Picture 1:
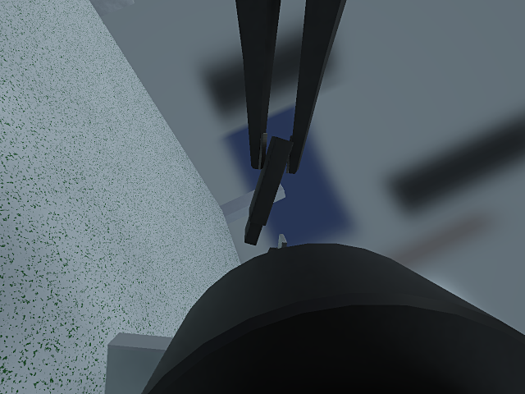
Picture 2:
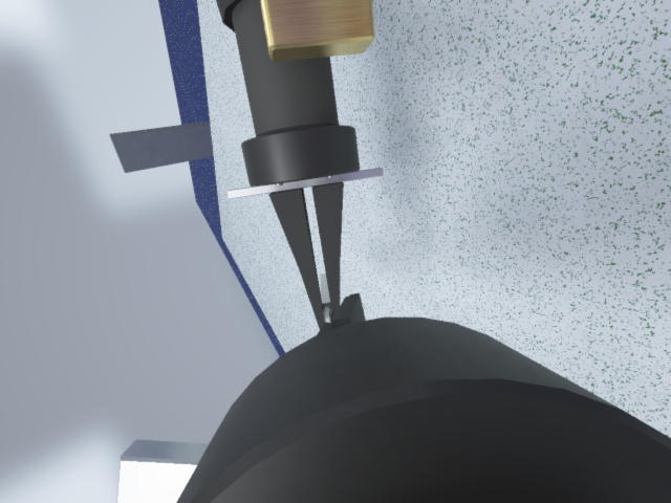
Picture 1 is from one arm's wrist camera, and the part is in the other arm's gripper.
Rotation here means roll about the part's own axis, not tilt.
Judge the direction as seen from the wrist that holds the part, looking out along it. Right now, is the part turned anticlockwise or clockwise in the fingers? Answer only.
Anticlockwise
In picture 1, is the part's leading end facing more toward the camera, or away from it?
Away
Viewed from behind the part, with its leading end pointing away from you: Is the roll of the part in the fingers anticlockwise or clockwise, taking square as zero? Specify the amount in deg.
Anticlockwise, 18 deg
